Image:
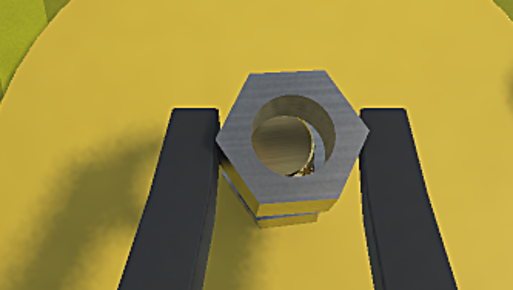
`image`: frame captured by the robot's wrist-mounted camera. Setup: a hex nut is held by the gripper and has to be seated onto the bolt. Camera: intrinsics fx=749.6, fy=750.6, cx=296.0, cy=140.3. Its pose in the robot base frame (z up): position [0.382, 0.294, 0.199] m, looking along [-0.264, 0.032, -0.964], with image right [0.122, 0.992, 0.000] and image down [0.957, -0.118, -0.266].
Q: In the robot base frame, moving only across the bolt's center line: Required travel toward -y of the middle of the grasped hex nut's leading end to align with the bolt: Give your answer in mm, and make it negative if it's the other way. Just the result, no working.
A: 1
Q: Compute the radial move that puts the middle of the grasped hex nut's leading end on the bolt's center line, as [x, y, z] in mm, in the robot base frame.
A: [-4.8, -1.1, 0.0]
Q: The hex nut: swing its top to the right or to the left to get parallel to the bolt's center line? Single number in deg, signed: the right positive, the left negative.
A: -6.4
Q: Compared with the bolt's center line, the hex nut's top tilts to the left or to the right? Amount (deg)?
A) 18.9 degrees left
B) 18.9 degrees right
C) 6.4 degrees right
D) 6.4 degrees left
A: C
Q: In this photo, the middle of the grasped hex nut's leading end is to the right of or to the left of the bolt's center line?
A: right
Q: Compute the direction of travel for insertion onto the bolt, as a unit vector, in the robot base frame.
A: [0.00, 0.00, -1.00]
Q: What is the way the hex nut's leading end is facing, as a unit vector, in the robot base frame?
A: [-0.01, -0.11, -0.99]
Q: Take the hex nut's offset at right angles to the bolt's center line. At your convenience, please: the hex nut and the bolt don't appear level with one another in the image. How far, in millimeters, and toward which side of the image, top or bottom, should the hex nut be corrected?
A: Toward the top, 5 mm
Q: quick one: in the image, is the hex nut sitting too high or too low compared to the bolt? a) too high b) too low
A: b
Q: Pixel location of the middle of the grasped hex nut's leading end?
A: (286, 153)
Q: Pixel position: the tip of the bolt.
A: (279, 144)
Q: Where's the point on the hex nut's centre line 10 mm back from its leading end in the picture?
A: (291, 140)
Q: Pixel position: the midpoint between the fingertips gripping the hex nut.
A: (289, 124)
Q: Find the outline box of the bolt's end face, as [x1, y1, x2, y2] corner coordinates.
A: [246, 112, 312, 175]
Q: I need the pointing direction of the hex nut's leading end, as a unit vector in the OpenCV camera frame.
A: [-0.11, 0.27, 0.96]
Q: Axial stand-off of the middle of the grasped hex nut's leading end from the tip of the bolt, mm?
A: 10 mm
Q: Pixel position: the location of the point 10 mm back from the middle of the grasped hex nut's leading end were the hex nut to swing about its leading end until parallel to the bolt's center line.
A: (285, 140)
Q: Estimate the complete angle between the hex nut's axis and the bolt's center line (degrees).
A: 6.4 degrees
